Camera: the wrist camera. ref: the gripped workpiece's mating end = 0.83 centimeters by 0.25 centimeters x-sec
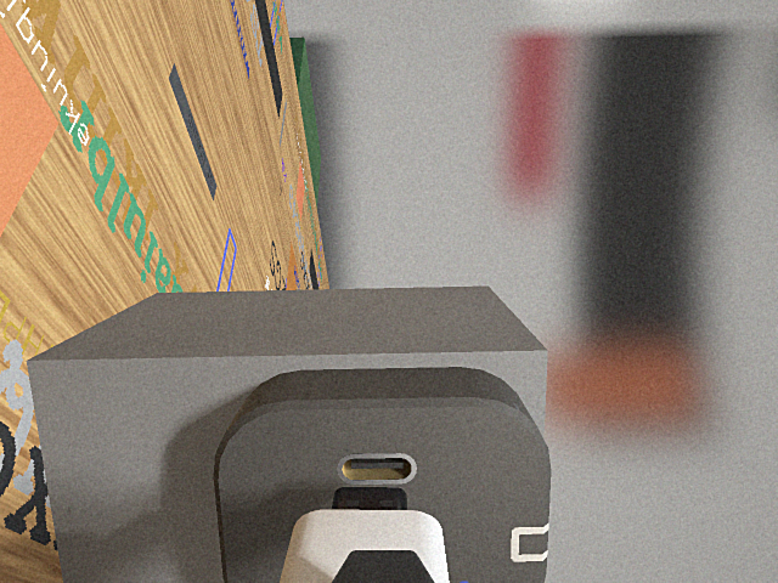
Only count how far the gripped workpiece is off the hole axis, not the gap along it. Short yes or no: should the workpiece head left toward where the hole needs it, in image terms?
No

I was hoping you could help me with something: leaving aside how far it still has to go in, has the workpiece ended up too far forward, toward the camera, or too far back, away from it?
forward

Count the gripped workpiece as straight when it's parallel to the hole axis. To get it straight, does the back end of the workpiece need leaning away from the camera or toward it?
Toward the camera

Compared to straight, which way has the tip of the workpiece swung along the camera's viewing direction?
Toward the camera
